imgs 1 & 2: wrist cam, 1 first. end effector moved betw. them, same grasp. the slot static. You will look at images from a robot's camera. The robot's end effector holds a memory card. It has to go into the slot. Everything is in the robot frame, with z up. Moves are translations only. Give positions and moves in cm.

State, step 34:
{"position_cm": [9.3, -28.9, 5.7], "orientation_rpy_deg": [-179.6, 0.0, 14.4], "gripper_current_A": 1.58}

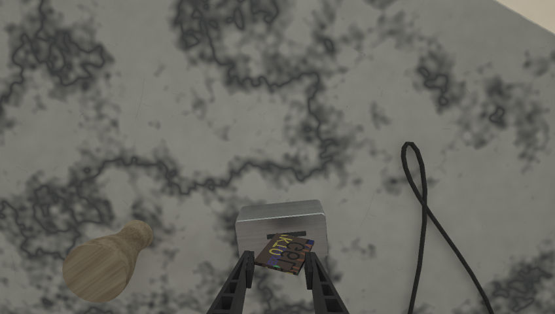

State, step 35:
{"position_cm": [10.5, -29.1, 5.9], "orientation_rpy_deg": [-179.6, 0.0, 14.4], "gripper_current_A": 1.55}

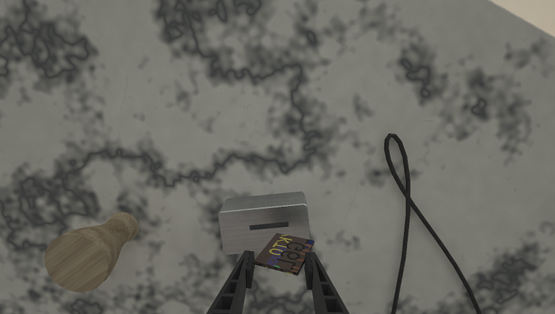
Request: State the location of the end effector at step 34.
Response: [9.3, -28.9, 5.7]

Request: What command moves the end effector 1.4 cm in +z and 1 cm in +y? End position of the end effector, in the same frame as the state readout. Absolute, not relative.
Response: [10.5, -28.1, 7.3]
